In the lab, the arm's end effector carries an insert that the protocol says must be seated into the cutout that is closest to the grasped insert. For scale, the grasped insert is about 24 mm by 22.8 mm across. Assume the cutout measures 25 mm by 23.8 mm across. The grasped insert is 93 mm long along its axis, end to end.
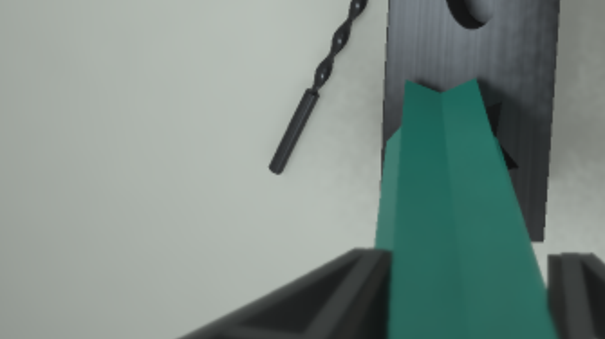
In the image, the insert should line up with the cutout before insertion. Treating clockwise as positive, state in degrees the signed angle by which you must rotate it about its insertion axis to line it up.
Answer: +4°
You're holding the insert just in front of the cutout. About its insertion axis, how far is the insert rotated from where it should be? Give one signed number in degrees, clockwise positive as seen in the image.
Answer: -4°
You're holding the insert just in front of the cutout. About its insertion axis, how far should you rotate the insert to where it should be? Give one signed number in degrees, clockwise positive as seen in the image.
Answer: +4°
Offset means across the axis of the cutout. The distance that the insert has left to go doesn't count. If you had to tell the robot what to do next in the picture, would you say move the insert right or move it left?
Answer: I'd say move it right.
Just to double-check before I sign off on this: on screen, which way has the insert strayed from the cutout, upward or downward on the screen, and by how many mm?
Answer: Upward, 6.0 mm
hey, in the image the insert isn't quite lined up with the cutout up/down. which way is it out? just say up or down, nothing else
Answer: up
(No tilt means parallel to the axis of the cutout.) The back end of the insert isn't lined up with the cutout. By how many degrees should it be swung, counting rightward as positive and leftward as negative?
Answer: -9°
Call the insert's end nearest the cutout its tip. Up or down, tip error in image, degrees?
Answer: Up 8°
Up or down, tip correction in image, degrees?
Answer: Down 8°
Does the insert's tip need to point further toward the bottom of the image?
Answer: Yes
